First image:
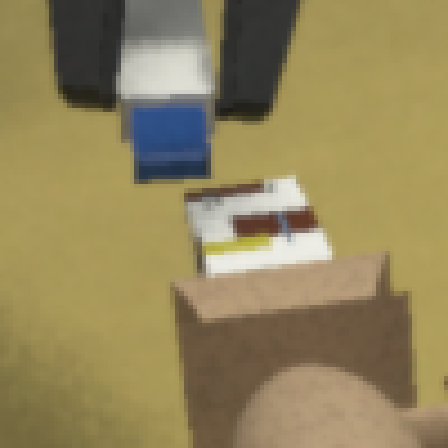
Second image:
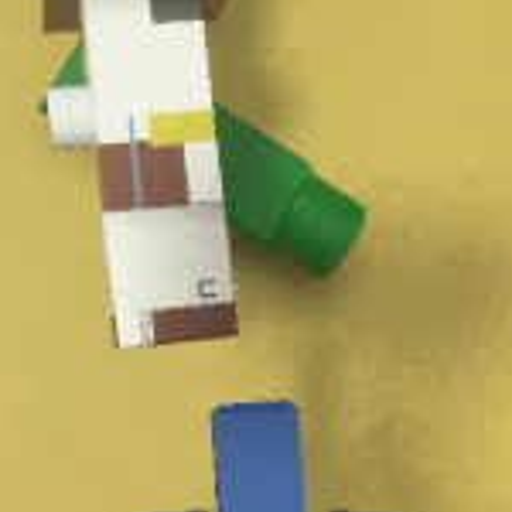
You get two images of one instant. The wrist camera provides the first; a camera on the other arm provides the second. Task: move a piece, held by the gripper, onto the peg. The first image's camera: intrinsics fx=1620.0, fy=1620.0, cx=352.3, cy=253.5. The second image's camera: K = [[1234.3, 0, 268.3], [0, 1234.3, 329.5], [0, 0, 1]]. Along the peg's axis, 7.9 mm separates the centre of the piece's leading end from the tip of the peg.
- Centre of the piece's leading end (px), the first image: (243, 214)
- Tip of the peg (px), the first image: (173, 169)
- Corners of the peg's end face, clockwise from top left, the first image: (141, 164), (203, 160), (203, 174), (143, 178)
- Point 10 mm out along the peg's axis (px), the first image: (175, 198)
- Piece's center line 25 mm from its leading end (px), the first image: (268, 293)
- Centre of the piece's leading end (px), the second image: (175, 343)
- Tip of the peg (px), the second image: (253, 402)
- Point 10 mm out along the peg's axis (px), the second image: (247, 319)
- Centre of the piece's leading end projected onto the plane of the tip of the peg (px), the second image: (179, 407)
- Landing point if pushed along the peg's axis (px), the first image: (239, 191)
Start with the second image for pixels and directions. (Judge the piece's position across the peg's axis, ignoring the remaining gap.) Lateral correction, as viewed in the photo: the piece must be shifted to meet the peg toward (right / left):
Right
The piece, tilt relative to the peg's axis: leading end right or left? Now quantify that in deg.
3° right
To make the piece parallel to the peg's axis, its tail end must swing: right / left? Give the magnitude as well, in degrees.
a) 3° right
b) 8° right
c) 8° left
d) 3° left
a
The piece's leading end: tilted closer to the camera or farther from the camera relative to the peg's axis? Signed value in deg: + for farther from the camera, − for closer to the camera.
2
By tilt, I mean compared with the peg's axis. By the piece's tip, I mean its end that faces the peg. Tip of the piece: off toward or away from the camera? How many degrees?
Away, 2°
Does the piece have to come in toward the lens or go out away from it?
in
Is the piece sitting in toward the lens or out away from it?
out
